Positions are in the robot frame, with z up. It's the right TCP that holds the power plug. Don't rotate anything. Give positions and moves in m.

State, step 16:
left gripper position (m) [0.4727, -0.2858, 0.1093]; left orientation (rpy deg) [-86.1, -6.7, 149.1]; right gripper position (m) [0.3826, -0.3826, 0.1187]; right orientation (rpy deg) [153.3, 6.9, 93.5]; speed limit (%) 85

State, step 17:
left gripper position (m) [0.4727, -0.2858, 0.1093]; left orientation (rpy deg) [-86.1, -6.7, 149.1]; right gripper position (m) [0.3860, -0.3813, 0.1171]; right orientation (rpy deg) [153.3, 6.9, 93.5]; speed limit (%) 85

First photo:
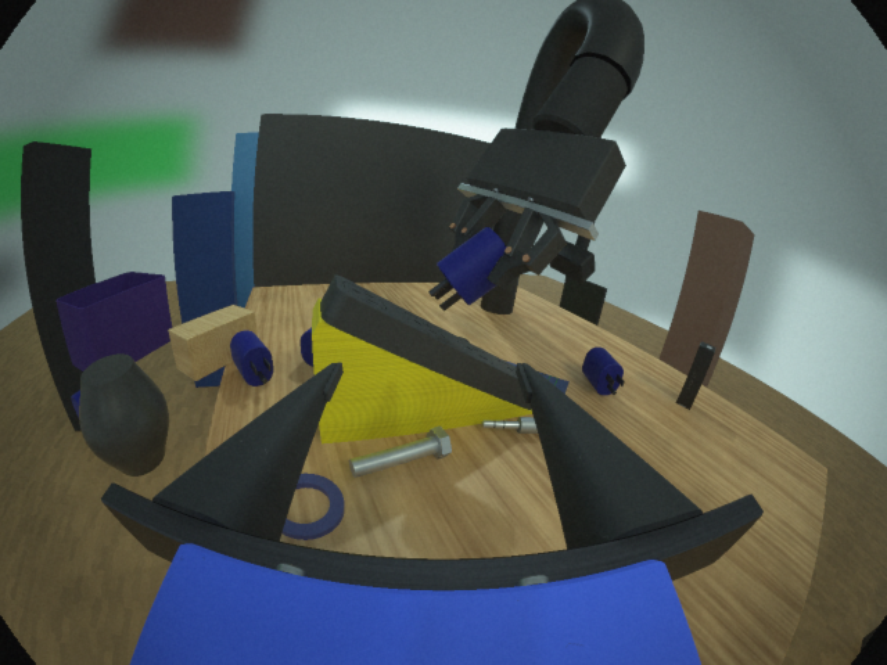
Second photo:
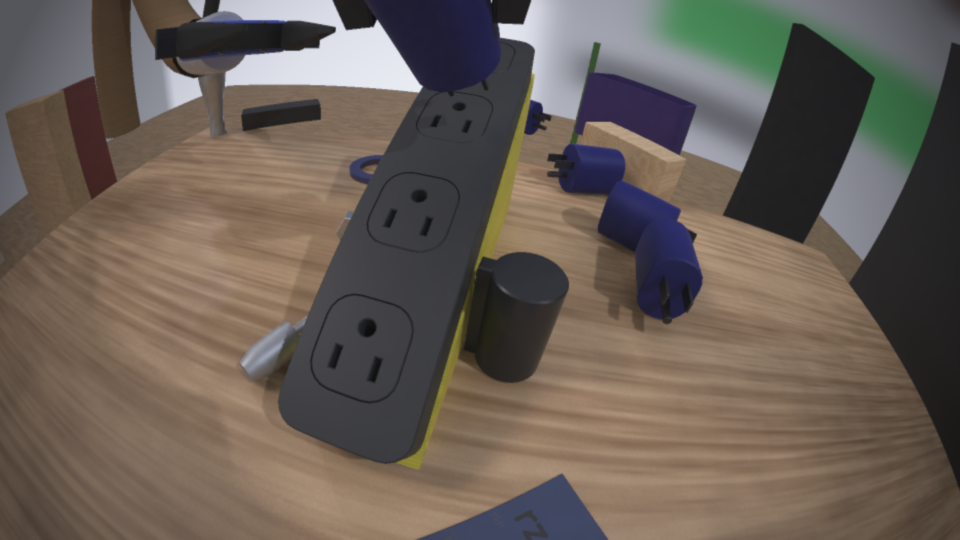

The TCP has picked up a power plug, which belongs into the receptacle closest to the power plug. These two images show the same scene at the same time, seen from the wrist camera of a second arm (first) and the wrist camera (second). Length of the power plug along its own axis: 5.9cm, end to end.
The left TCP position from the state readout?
[0.4727, -0.2858, 0.1093]

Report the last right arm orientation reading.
[153.3, 6.9, 93.5]
